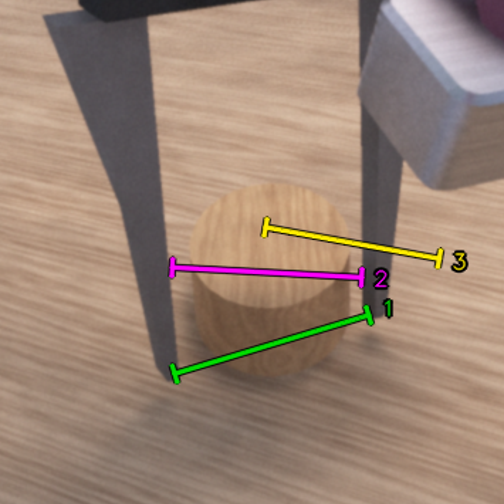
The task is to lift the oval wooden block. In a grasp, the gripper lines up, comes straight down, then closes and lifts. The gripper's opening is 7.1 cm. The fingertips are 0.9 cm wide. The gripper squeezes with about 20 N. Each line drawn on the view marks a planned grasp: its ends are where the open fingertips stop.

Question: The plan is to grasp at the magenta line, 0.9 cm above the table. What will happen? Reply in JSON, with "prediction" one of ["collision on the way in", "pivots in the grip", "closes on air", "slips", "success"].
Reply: {"prediction": "success"}
